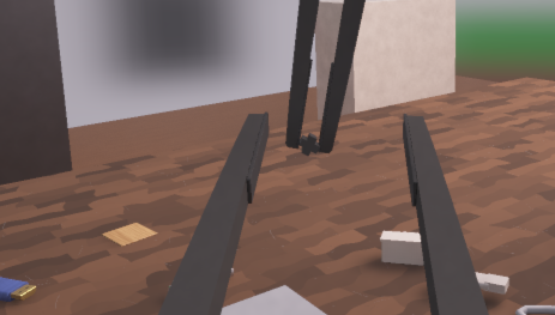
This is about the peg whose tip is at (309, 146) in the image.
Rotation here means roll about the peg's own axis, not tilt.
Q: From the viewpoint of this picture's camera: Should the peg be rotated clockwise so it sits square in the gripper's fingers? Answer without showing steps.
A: no
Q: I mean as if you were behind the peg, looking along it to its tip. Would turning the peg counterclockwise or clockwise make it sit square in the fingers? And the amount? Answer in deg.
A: 18 degrees clockwise
